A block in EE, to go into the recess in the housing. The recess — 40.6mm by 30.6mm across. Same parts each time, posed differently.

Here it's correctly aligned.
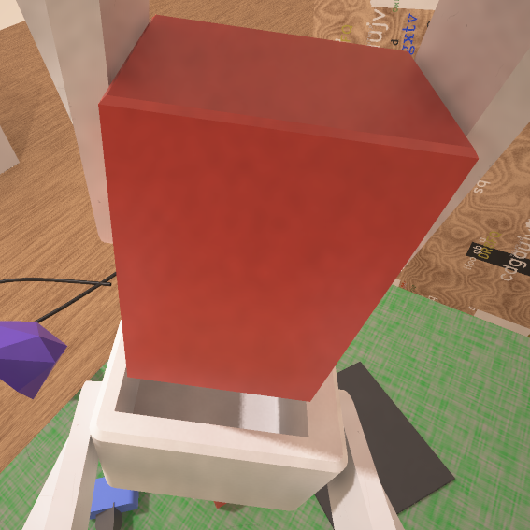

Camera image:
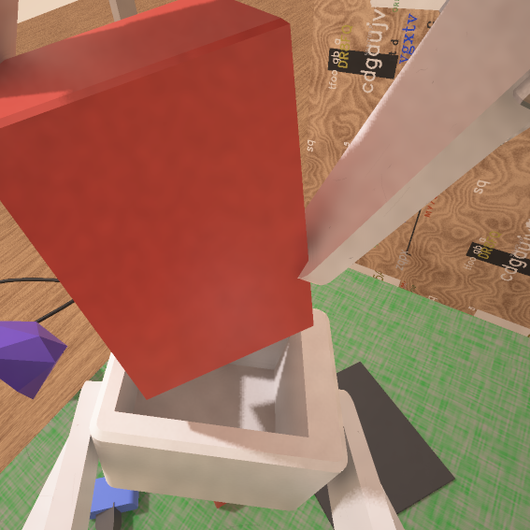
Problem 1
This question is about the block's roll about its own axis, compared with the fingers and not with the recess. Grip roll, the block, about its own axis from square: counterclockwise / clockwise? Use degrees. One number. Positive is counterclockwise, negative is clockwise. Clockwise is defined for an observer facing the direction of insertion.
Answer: 24.3
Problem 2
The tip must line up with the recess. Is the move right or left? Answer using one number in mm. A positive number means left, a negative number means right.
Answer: -3.3
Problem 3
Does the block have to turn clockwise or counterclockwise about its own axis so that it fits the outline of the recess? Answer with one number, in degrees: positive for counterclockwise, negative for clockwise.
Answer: -24.9
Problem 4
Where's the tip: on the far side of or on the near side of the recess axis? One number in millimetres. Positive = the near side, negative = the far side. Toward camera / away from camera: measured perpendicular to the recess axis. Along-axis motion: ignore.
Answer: -2.9
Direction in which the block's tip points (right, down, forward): [0.22, 0.70, 0.68]

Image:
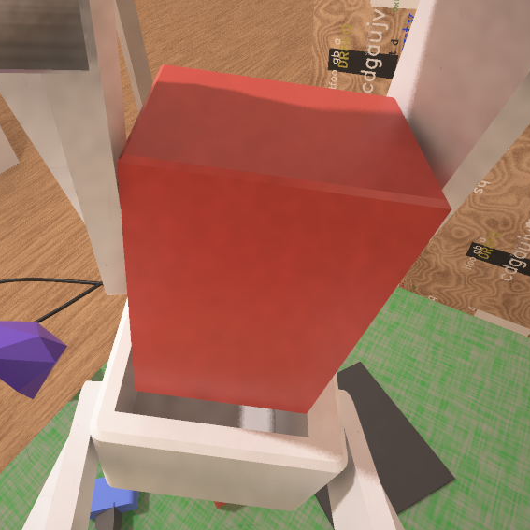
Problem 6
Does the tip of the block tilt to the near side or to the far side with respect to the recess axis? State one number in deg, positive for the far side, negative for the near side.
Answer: -0.2
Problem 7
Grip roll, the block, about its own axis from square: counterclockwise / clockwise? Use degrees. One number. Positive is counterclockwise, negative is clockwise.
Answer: -12.1
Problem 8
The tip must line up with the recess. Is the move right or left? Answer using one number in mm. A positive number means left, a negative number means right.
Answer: 1.1
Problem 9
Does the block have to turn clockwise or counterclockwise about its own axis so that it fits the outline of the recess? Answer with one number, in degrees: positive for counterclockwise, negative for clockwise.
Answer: 0.0
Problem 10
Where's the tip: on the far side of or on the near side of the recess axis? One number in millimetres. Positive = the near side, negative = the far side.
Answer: -0.5
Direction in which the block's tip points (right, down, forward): [-0.10, 0.69, 0.72]

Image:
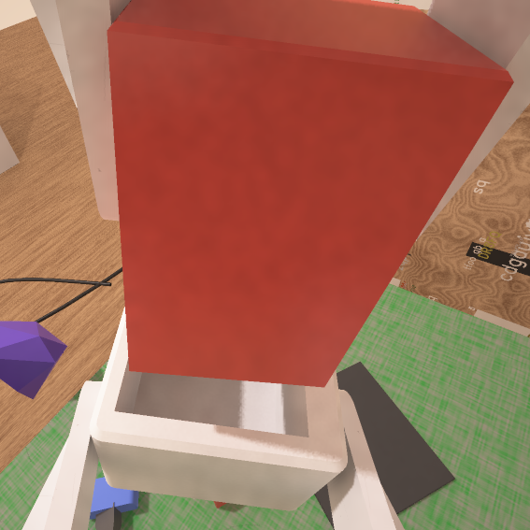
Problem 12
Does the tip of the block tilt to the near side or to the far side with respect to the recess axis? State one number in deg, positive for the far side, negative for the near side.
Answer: -3.1
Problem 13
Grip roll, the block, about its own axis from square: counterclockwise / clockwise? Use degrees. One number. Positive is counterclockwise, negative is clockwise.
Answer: 0.3
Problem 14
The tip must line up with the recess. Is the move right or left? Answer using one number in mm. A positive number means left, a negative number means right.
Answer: 0.4
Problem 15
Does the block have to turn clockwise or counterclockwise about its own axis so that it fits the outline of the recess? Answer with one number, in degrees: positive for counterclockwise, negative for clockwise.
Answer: -3.2
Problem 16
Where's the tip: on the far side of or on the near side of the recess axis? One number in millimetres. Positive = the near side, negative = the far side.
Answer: 0.7
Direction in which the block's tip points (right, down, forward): [-0.11, 0.72, 0.68]

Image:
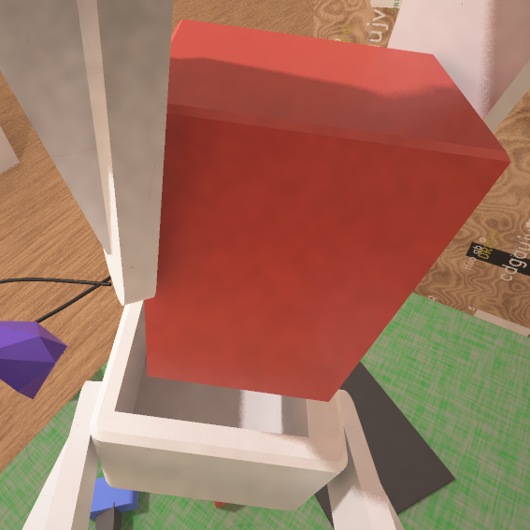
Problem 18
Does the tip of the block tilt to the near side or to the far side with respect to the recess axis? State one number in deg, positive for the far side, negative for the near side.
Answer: 0.2
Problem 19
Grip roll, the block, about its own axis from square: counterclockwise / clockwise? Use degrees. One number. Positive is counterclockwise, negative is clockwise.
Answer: -29.2
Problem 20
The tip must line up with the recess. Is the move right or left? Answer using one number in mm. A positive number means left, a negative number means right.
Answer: 3.7
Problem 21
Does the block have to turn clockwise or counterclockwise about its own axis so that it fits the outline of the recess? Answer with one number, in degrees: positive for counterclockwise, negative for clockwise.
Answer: 0.6
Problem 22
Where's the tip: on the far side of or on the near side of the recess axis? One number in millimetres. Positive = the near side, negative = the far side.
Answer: -1.3
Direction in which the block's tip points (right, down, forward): [-0.10, 0.68, 0.72]

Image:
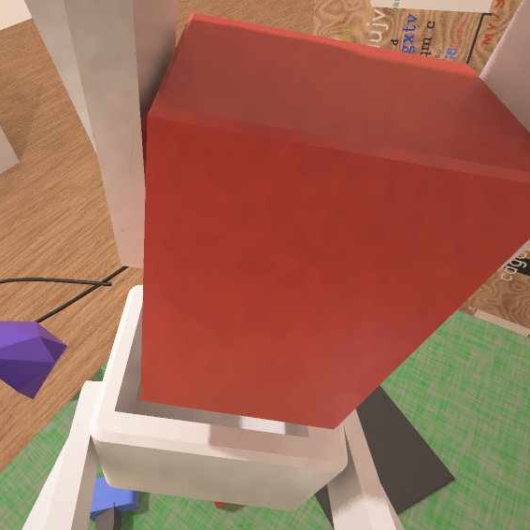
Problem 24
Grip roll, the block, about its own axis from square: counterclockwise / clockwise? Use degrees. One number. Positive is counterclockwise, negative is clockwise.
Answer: 0.0
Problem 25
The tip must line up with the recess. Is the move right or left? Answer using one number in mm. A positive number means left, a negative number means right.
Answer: 4.4
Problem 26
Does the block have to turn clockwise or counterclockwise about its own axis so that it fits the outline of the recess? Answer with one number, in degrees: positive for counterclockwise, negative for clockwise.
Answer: 0.0
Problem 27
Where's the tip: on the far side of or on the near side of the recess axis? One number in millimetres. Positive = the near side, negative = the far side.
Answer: 4.4
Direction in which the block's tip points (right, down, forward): [-0.14, 0.68, 0.72]

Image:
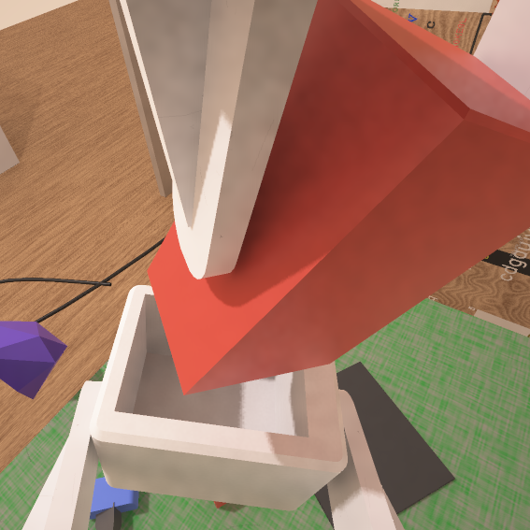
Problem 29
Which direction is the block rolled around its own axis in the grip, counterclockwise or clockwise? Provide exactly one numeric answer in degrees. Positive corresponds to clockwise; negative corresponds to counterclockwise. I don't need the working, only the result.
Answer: -1.0
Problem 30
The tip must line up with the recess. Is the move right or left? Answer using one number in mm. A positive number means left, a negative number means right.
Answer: 2.7
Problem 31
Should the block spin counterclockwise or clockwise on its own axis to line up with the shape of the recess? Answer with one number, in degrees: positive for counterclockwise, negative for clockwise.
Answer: -26.6
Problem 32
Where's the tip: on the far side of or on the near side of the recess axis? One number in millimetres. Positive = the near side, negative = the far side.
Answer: -1.2
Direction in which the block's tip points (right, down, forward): [-0.42, 0.61, 0.66]
